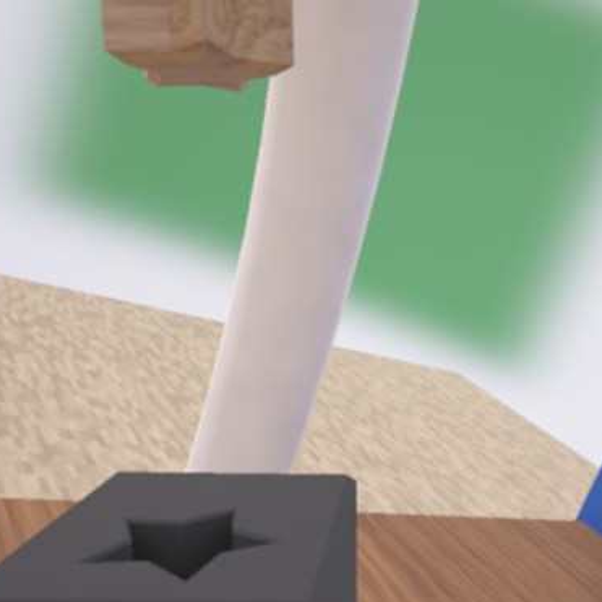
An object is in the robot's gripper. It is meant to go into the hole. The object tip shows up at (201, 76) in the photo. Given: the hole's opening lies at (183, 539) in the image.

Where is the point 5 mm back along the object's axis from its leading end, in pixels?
(199, 33)
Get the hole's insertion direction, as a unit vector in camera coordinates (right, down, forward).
[-0.01, 0.98, 0.19]
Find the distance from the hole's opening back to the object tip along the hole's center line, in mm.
60.8 mm
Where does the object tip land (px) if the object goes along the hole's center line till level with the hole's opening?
(218, 539)
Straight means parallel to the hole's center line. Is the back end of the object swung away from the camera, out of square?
Yes
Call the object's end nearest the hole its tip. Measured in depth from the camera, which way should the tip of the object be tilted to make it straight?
Away from the camera
